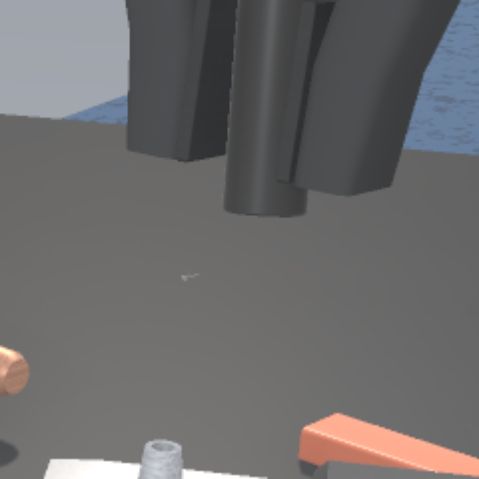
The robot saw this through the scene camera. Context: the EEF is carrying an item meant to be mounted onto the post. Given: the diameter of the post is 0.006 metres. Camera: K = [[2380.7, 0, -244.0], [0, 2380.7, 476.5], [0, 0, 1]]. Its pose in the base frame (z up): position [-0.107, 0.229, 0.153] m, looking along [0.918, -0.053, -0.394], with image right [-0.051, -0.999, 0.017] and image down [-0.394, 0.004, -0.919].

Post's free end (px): (163, 446)
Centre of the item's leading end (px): (264, 213)
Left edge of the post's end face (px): (145, 445)
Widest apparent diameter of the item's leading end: 85 px
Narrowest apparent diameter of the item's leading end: 7 px
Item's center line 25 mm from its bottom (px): (279, 23)
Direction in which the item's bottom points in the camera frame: [-0.04, 0.98, 0.20]
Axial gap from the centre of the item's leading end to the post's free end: 23.9 mm
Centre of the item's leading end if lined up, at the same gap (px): (179, 269)
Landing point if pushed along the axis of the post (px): (246, 379)

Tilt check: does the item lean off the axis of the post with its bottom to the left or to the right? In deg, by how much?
Right, 1.3 deg

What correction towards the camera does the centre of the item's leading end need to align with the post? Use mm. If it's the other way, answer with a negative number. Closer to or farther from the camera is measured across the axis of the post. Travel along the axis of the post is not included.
27.5

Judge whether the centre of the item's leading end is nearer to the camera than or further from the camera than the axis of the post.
Further

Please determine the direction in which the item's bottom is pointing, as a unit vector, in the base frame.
[-0.20, 0.03, -0.98]

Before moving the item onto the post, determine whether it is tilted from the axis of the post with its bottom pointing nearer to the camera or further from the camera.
Nearer

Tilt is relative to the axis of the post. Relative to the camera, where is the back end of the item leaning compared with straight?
Away from the camera

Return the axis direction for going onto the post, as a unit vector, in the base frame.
[0.00, 0.00, -1.00]

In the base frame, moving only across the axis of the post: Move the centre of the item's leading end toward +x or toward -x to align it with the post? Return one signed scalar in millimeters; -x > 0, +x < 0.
24.1

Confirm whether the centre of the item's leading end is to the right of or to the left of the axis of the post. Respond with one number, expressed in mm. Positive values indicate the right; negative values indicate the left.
10.0

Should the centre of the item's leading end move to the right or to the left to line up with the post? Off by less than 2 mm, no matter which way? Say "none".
Left

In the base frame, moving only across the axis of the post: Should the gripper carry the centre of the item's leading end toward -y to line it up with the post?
No
